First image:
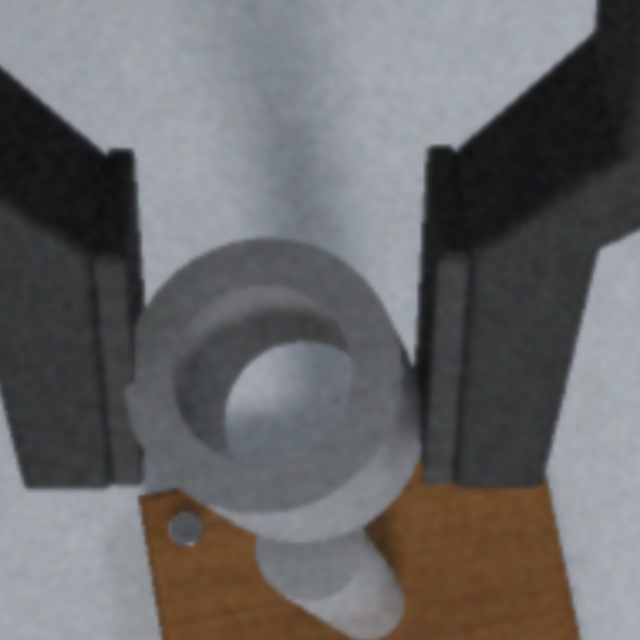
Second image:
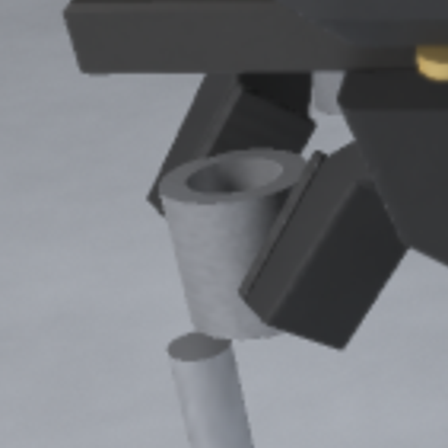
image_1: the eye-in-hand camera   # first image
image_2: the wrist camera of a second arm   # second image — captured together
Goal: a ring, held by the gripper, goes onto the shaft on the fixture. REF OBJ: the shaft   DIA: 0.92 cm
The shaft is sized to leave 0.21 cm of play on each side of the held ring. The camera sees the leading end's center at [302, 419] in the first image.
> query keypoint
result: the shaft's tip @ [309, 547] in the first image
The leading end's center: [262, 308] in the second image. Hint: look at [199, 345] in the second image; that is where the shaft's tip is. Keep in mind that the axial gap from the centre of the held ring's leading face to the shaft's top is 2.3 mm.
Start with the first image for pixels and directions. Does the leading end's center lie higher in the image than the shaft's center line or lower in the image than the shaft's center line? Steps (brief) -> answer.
Leading end at [302, 419], shaft at [309, 547]
Gap along the axis ≈ 2.3 mm
Pushed straight on, it lands at [305, 424]
Its miss has a component of 122.8 px up in the image
Scale that way ≈ 11.67 px/mm
Offset = 122.8 / 11.67 = 10.5 mm
Final answer: Higher
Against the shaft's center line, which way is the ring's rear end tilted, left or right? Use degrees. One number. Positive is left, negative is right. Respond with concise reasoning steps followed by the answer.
Leading end at [302, 419]
20 mm back along its center line: [262, 375]
If it were straight, that would be at [274, 375]
The difference has a component of 11.9 px left
At about 13.43 px/mm, that's 11.9 / 13.43 = 0.9 mm
Its rear end leans asin(0.9 / 20) = 3° that way, so its leading end points right
Final answer: 3
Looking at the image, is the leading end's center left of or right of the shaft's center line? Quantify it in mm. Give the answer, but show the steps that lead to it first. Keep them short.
Leading end at [302, 419], shaft at [309, 547]
Gap along the axis ≈ 2.3 mm
Pushed straight on, it lands at [305, 424]
Its miss has a component of 3.1 px left
Scale that way ≈ 11.71 px/mm
Offset = 3.1 / 11.71 = 0.3 mm
Final answer: 0.3 mm left
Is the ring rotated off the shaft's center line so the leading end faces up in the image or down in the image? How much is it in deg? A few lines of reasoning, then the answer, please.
Leading end at [302, 419]
20 mm back along its center line: [262, 375]
If it were straight, that would be at [274, 375]
The difference has a component of 0.1 px up in the image
At about 13.28 px/mm, that's 0.1 / 13.28 = 0.0 mm
Its rear end leans asin(0.0 / 20) = 0° that way
Final answer: 0°
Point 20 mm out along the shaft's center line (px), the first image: [282, 520]
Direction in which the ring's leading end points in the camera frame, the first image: [0.18, 0.16, 0.97]
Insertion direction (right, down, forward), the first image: [0.13, 0.17, 0.98]
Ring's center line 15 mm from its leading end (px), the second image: [242, 212]
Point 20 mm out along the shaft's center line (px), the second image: [170, 218]
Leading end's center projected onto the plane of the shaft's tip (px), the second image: [265, 322]
